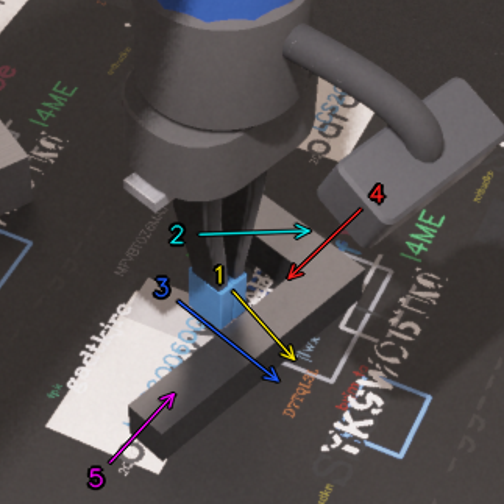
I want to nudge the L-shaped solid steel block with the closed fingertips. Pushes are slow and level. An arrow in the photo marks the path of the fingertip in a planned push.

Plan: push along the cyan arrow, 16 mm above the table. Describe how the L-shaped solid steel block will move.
It slides, and turns clockwise by about 30° (seen from above).

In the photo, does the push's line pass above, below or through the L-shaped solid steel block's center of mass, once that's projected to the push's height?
Above it

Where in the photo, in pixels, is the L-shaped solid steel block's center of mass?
(255, 310)

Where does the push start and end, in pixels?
From (199, 234) to (308, 230)
